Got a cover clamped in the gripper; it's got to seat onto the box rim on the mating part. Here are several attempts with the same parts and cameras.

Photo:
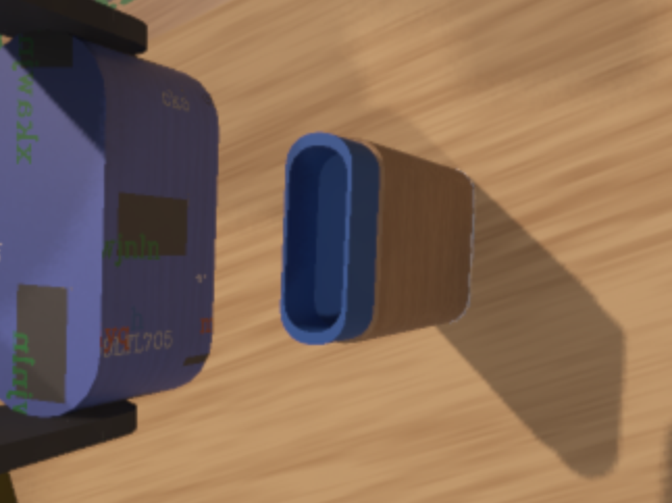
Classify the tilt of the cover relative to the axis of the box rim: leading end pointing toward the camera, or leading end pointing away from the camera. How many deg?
0°
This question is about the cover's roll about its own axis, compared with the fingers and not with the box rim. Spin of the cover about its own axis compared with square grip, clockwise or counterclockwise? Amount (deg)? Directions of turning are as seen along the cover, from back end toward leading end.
0°
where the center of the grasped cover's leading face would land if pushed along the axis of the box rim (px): (315, 239)
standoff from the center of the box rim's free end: 62.9 mm

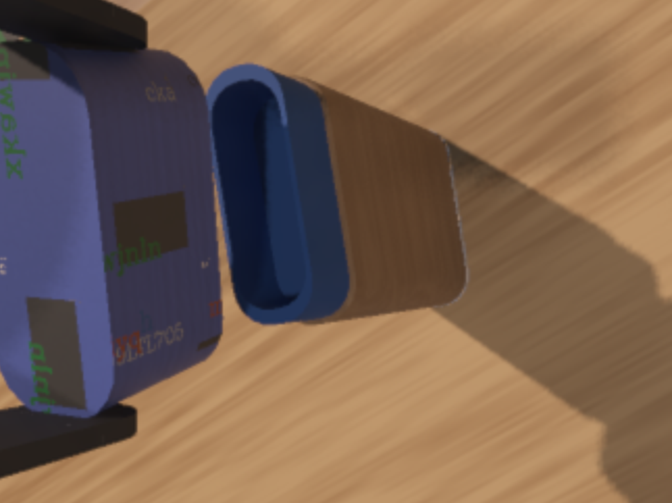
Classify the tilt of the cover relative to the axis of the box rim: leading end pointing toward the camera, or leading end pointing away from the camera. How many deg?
0°
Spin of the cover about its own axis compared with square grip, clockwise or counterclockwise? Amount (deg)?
0°
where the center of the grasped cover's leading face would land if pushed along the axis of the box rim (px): (225, 219)
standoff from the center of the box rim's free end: 21.2 mm

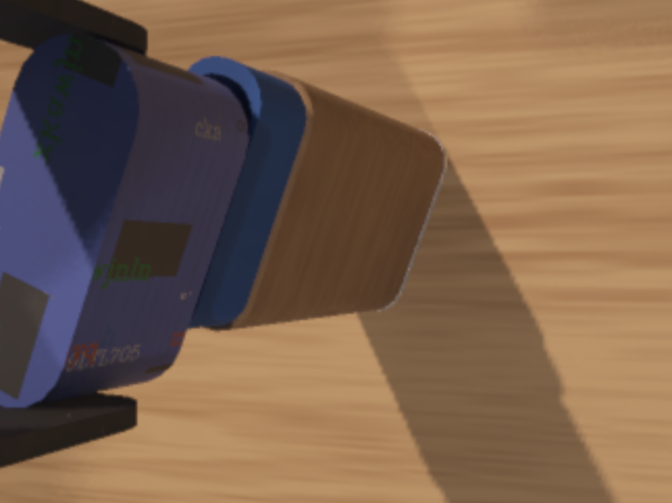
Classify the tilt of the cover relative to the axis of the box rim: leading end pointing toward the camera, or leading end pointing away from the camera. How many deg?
0°
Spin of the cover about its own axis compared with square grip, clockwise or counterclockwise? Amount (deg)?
clockwise, 19°
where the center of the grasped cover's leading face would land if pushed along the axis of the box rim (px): (178, 232)
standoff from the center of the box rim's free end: 5.1 mm

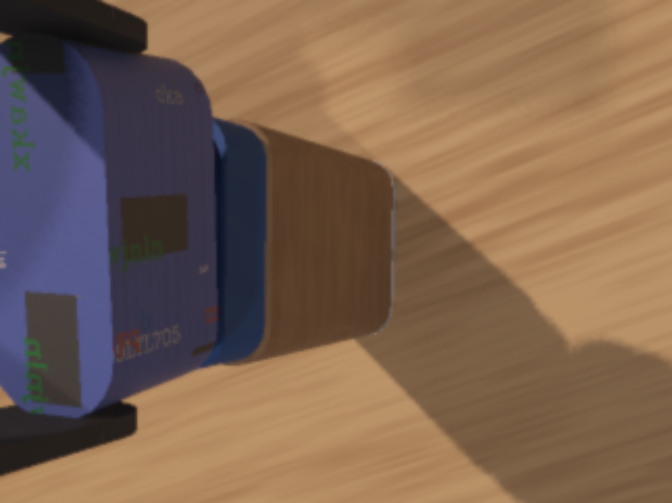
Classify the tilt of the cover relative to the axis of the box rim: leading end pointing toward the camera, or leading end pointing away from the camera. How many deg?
toward, 1°
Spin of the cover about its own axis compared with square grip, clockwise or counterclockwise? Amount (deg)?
0°
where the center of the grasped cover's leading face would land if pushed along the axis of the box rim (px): (212, 225)
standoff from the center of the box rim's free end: 18.8 mm

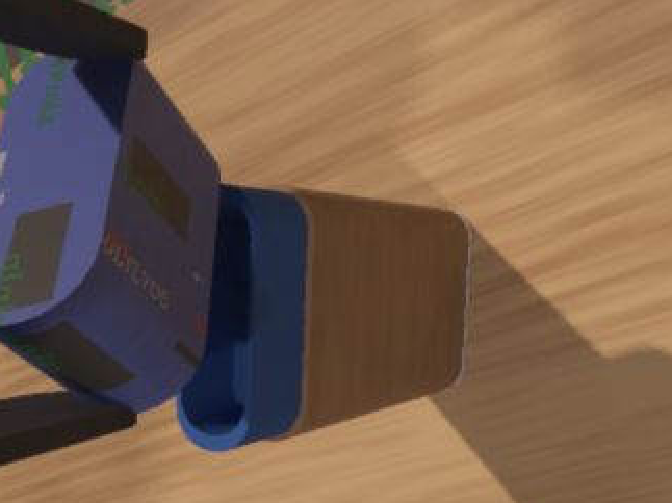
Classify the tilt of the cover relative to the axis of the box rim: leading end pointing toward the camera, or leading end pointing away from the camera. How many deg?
away, 7°
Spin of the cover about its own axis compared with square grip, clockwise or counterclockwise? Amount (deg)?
counterclockwise, 19°
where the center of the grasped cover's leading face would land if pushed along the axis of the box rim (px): (211, 270)
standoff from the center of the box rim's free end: 15.6 mm

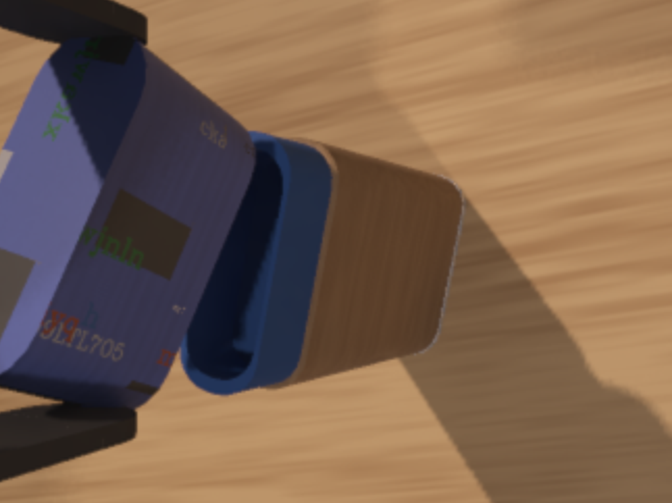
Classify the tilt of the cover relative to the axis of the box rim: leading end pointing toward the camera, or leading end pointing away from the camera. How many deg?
toward, 3°
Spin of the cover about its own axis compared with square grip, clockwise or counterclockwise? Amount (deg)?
clockwise, 11°
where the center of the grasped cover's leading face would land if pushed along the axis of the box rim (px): (214, 260)
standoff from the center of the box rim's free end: 16.4 mm

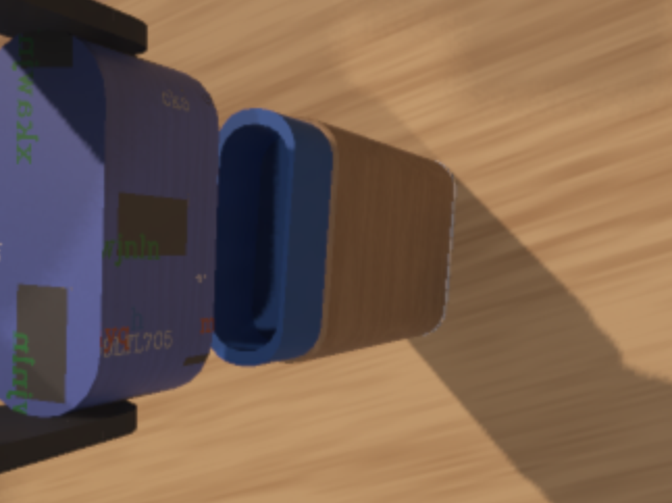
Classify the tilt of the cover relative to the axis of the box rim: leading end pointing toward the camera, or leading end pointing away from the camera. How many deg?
0°
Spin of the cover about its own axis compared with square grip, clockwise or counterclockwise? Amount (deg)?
0°
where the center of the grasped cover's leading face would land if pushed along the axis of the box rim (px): (228, 235)
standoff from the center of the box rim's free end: 22.7 mm

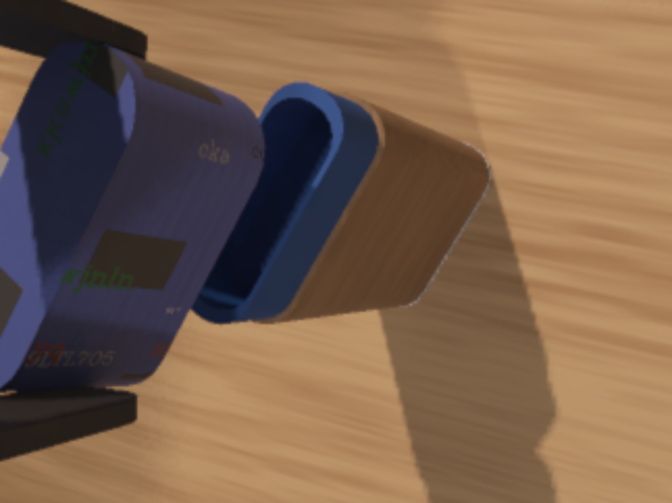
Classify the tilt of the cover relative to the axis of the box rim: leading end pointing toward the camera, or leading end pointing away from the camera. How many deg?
toward, 8°
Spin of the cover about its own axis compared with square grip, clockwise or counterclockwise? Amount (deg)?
clockwise, 28°
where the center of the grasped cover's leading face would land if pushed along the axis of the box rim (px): (227, 243)
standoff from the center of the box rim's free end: 19.8 mm
